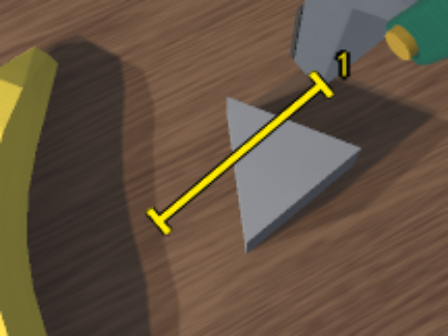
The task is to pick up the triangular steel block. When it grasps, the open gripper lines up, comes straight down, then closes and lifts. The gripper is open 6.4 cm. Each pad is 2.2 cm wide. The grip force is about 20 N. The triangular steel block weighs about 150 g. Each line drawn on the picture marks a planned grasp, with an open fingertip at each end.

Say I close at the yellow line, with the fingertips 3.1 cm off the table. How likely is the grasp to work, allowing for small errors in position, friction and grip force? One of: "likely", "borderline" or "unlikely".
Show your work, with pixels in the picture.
Open fingertips: (158, 221) and (321, 84)
Way in: clear.
Between the pads: nothing. They close 0.9 cm short of it.
Answer: unlikely
